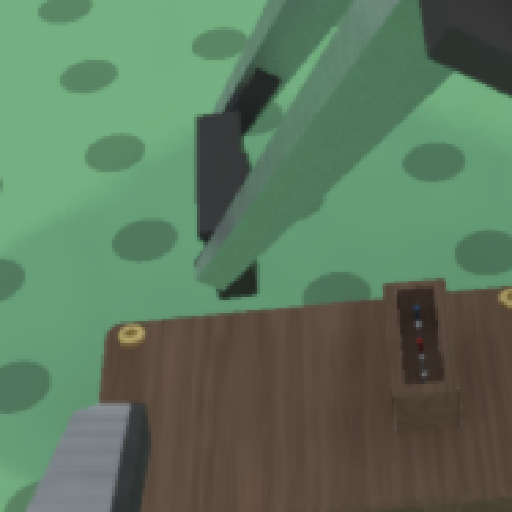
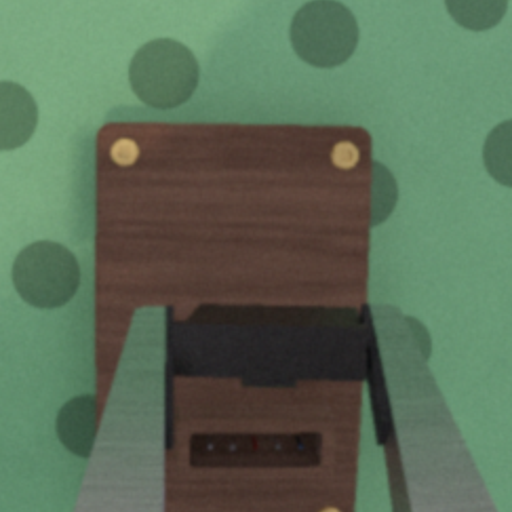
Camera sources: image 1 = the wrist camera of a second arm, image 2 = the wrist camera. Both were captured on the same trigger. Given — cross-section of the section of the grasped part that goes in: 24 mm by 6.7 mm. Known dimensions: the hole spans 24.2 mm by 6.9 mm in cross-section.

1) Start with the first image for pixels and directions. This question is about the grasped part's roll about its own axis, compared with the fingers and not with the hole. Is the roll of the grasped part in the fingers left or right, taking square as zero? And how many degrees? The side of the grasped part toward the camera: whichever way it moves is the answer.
0 degrees
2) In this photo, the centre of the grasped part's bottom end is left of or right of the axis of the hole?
Left
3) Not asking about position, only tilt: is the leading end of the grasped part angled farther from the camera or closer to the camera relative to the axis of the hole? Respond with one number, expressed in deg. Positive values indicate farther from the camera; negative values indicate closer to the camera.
9
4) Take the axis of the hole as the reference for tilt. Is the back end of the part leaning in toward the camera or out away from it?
toward
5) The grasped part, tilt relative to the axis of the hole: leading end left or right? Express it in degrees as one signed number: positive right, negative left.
2
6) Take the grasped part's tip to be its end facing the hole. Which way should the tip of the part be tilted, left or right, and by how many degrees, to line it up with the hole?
Left, 2 degrees
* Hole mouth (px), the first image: [419, 334]
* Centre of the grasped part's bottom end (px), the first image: [237, 242]
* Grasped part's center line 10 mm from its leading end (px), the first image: [227, 204]
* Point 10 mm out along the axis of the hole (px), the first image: [415, 293]
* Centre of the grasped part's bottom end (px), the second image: [277, 326]
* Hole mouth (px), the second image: [256, 450]
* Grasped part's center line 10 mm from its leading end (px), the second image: [273, 340]
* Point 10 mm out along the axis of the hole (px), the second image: [260, 470]
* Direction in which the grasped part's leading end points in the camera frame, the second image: [0.16, -0.03, 0.99]
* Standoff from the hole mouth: 25.3 mm
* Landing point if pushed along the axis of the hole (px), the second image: [262, 295]
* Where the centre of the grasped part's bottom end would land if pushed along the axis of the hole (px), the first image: [256, 348]
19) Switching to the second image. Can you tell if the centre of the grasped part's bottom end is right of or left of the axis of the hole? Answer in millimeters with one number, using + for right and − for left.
9.3
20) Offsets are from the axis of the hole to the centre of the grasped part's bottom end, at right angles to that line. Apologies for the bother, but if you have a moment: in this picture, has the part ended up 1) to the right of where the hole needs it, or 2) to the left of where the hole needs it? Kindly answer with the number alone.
1
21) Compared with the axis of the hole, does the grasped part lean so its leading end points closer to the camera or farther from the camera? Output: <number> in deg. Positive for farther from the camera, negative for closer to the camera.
5
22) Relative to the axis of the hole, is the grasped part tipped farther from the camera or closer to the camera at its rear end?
Closer
